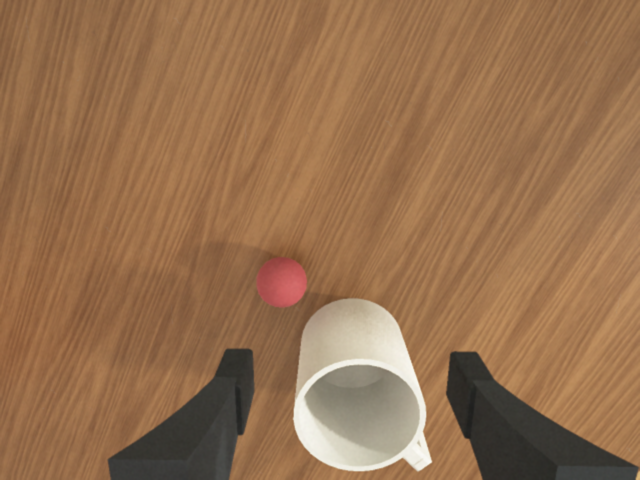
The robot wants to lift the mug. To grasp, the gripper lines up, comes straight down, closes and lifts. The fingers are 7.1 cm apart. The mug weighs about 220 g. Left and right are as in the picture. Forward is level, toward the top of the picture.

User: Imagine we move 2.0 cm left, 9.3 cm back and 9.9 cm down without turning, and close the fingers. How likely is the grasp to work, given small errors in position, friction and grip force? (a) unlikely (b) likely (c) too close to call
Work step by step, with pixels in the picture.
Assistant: Open fingertips: (253, 410) and (364, 412)
Their height above the table: 7.7 cm
Way in: clear.
The fingers overlap it by 1.1 cm from their tips.
Width at the pads: 0.5 cm
Once gripped, the pads press on it head-on.
Weight: about 220 g
Center of mass: (359, 376), 4.3 cm horizontally from the middle of where it's gripped
The pads can hold that.
Answer: b
